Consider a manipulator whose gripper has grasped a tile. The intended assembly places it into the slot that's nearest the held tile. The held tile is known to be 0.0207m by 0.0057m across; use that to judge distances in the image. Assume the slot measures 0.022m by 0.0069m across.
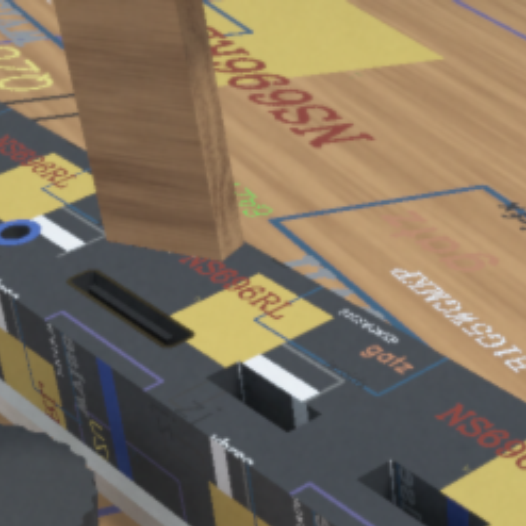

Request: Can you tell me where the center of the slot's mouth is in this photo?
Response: (262, 395)
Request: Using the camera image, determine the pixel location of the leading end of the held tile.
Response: (174, 242)
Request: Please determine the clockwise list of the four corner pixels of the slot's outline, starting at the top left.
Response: (204, 377), (239, 360), (322, 414), (287, 433)
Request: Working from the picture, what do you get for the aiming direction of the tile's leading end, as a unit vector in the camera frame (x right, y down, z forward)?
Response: [0.11, 0.81, 0.58]
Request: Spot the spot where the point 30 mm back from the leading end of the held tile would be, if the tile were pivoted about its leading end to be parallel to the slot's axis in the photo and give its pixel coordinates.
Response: (143, 46)
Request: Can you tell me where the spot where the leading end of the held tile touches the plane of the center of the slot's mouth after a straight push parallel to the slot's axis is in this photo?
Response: (203, 424)
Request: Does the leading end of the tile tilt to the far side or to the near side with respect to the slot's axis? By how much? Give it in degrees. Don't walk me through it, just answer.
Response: Near side, 3°
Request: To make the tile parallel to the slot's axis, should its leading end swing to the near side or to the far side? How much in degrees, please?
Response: Far side, 3°
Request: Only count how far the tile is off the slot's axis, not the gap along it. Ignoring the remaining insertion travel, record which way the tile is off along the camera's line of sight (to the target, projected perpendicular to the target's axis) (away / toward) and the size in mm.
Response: Toward, 5.7 mm
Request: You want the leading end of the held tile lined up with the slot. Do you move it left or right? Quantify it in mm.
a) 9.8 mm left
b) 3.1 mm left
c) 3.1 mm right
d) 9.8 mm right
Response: d
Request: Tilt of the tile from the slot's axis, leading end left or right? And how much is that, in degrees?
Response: Right, 2°
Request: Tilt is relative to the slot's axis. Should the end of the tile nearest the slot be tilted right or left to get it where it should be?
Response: left
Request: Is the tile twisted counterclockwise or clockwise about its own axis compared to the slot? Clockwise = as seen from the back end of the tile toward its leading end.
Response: Counterclockwise
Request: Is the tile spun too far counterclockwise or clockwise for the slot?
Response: Counterclockwise
